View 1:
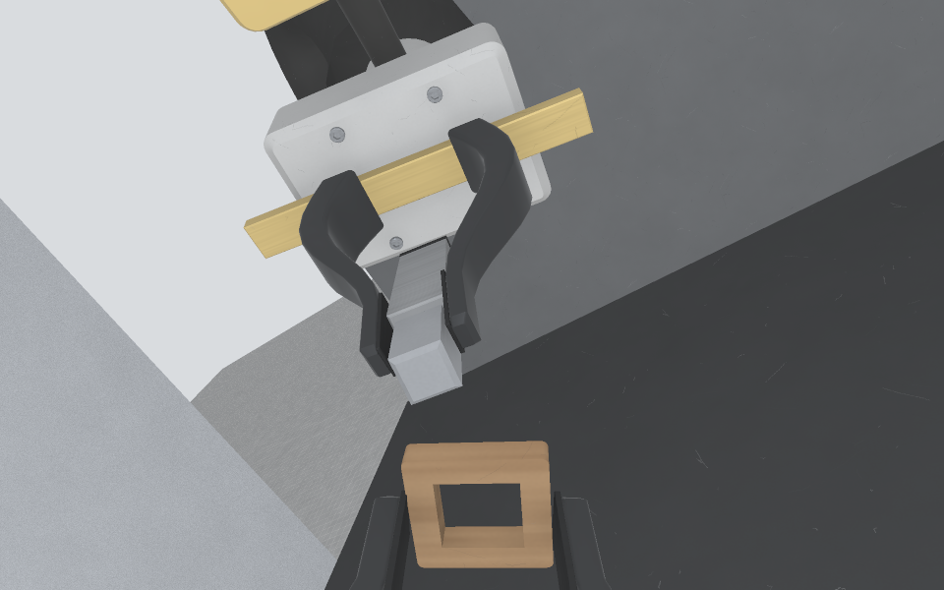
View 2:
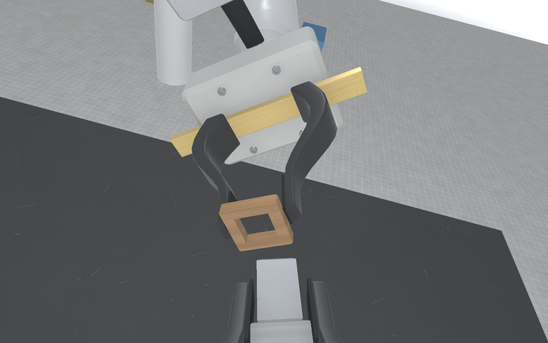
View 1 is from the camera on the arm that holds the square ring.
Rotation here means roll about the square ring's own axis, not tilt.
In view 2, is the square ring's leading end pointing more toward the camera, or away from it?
toward

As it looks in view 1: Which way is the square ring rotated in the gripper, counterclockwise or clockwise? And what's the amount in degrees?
5° counterclockwise

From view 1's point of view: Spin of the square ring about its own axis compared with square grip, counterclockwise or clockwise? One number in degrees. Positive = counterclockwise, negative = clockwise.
5

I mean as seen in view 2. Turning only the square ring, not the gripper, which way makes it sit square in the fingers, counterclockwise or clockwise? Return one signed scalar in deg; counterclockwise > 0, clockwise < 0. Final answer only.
5

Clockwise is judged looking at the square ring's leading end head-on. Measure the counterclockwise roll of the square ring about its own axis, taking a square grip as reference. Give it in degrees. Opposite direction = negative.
-5
